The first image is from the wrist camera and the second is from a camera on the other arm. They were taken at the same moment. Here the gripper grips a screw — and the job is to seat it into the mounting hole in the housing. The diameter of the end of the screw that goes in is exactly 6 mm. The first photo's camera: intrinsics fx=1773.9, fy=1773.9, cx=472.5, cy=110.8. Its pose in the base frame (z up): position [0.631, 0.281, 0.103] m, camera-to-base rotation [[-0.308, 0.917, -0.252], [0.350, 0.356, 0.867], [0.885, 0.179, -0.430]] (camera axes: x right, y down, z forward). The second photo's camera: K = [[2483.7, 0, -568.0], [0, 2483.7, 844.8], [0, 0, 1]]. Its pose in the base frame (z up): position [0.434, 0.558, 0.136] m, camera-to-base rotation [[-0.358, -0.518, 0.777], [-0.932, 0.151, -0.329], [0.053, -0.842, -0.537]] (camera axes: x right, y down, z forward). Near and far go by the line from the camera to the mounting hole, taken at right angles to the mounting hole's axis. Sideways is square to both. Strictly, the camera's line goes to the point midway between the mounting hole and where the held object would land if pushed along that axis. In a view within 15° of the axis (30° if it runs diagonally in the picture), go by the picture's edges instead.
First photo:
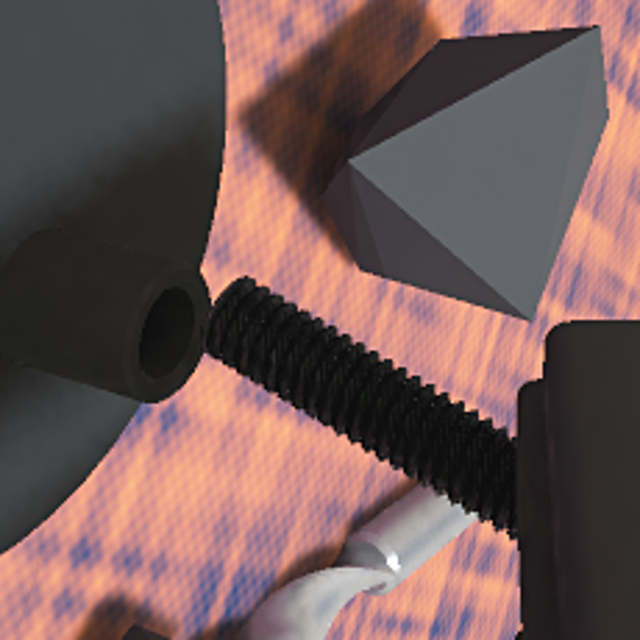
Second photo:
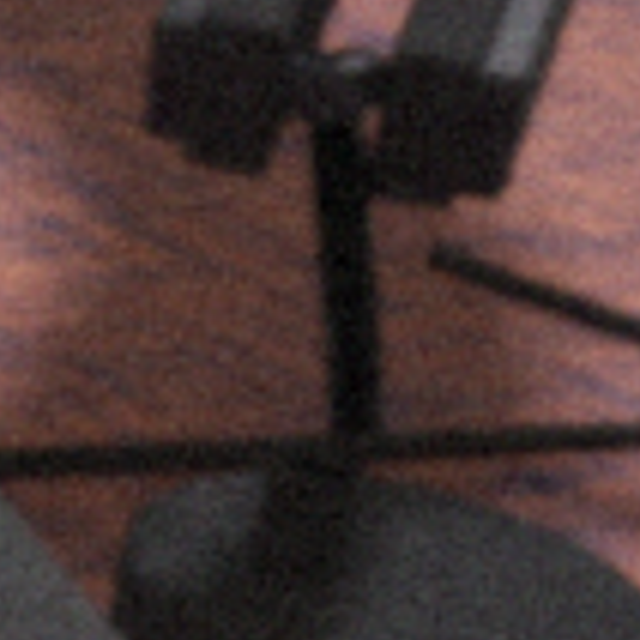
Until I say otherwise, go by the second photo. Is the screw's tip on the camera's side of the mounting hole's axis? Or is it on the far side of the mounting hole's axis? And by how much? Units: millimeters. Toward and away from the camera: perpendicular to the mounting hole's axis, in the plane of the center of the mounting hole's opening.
0.3 mm to the camera's side
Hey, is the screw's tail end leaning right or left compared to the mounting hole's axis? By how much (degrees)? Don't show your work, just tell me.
18° left
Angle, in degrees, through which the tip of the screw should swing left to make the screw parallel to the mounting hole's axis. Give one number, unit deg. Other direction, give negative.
+18
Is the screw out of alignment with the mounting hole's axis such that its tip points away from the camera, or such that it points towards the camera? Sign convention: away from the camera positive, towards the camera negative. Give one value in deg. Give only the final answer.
-1
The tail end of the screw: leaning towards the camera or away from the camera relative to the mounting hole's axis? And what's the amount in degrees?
1° away
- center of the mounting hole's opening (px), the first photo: (172, 334)
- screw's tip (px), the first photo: (224, 313)
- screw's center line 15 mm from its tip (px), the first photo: (414, 427)
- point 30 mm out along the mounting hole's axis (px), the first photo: (576, 450)
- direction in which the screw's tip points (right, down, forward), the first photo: [-0.84, -0.45, 0.29]
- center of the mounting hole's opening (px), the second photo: (320, 466)
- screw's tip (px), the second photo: (358, 433)
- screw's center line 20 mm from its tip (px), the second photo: (345, 239)
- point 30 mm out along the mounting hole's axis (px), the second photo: (396, 180)
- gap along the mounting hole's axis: 4.4 mm
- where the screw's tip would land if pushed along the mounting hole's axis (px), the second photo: (347, 473)
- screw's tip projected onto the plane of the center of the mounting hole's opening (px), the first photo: (170, 298)
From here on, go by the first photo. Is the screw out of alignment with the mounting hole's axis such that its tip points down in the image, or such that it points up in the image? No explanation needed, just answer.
up
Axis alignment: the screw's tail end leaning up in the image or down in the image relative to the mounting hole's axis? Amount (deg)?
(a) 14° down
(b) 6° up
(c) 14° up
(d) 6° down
a
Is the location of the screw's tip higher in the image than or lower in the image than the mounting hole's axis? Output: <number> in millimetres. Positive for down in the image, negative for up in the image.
-2.3
